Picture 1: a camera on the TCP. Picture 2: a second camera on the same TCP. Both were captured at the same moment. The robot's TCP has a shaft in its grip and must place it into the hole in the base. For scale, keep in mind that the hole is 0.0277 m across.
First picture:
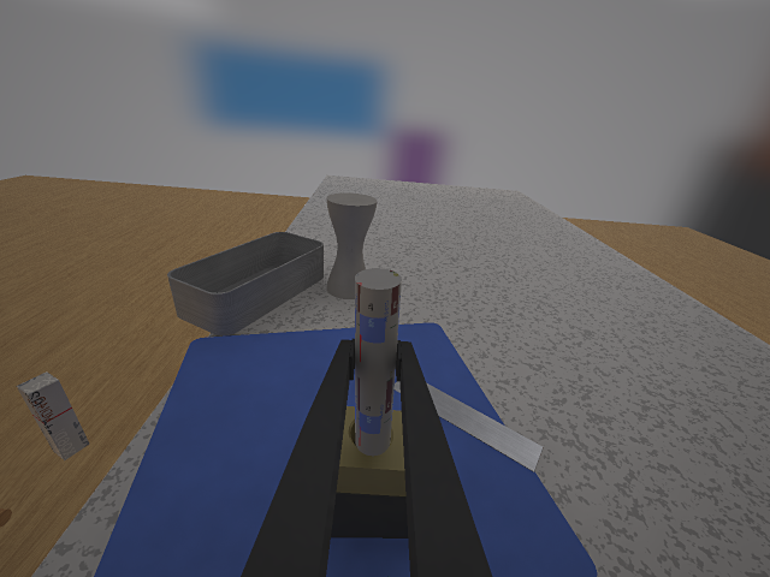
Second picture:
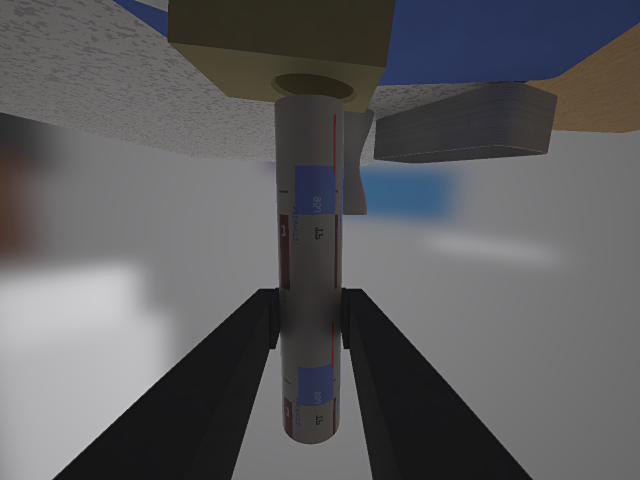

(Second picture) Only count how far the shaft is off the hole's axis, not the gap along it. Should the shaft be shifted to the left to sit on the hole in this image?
No

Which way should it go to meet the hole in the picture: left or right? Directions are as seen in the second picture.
Right

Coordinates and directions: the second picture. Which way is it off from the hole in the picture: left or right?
Left

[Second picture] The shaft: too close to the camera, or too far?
Too close

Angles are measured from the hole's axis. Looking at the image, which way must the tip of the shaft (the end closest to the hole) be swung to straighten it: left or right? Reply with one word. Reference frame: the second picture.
right
